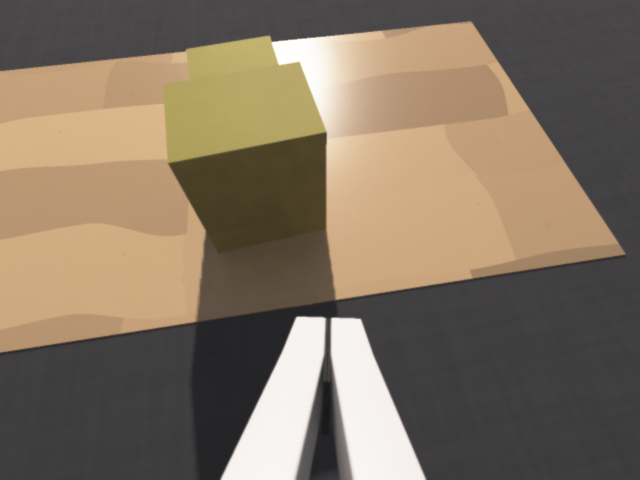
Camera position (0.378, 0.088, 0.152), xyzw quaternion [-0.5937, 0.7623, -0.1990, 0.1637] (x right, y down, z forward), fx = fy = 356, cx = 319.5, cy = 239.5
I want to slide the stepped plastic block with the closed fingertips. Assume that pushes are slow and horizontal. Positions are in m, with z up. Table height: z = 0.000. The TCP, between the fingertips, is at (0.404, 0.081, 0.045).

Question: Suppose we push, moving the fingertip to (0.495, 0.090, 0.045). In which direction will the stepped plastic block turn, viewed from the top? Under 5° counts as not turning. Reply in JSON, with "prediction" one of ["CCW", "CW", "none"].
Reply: {"prediction": "none"}
